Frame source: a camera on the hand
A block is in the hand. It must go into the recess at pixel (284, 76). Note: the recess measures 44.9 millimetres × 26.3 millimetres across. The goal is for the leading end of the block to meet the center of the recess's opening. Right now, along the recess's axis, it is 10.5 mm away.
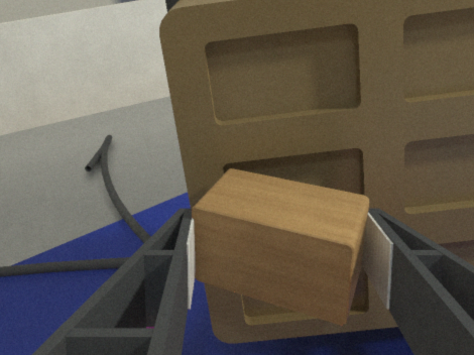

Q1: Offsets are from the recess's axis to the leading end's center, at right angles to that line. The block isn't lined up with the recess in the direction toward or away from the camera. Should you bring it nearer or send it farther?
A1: Nearer
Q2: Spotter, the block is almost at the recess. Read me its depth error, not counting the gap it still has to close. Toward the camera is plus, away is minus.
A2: -40.5 mm
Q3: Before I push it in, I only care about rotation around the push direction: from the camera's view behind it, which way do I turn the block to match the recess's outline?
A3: Counterclockwise
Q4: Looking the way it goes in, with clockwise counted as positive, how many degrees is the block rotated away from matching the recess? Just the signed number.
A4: +7.5
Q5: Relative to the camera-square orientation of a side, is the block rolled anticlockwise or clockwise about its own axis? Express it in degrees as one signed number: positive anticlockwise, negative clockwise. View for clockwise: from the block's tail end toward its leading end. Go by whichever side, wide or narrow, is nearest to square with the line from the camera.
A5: 21.6
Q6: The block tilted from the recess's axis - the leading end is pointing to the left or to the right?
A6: right
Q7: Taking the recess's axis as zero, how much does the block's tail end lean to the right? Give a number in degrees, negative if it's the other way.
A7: -23.2
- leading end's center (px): (292,216)
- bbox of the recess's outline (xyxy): [203, 22, 361, 126]
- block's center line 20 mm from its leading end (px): (271,254)
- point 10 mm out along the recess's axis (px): (288,85)
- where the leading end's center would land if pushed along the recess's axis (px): (288,199)
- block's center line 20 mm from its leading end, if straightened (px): (302,257)
